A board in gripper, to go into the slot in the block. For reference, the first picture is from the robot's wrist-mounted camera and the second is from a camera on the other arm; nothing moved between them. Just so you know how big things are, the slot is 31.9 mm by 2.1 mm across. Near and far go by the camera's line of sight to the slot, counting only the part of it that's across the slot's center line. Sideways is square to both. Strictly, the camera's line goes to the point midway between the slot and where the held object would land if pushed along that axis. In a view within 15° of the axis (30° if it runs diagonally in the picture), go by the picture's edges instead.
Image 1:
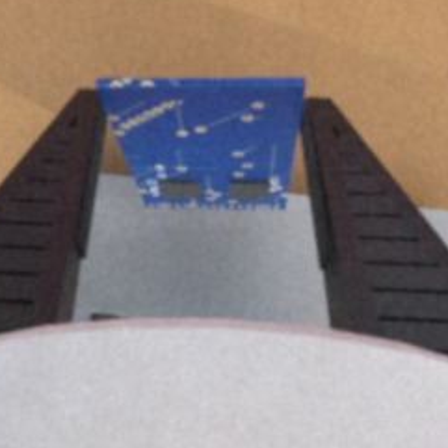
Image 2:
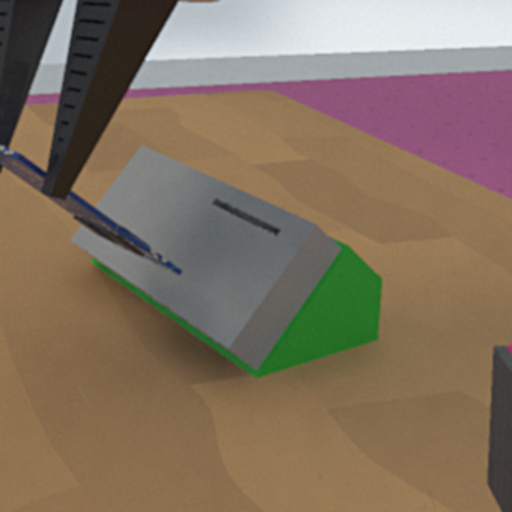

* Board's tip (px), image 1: (215, 206)
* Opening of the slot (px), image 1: (159, 325)
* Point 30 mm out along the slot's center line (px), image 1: (150, 310)
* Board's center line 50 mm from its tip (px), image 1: (203, 114)
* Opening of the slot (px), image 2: (244, 216)
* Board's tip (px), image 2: (147, 257)
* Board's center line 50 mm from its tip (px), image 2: (20, 167)
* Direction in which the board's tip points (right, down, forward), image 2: [0.57, 0.50, 0.65]
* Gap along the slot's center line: 11.3 mm
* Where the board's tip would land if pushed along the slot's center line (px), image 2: (172, 277)
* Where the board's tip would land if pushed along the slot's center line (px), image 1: (214, 217)
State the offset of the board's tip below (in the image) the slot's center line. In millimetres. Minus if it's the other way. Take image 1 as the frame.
-24.0
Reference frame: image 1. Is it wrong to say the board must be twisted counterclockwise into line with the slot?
Yes
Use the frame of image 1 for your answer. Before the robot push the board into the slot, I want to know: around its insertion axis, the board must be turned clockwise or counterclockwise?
Clockwise
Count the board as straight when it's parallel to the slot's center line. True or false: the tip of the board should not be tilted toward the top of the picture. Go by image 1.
False
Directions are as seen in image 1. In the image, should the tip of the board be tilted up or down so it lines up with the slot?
up
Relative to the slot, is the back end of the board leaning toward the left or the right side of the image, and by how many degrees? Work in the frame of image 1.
Toward the left side, 3 degrees
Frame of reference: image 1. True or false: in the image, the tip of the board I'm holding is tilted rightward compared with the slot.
True
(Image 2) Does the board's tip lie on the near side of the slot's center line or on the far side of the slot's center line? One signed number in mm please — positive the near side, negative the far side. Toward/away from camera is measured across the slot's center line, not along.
-7.0
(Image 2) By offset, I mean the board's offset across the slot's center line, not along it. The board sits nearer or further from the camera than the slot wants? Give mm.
Further, 7.0 mm.
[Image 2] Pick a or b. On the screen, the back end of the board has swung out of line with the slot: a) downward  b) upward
a
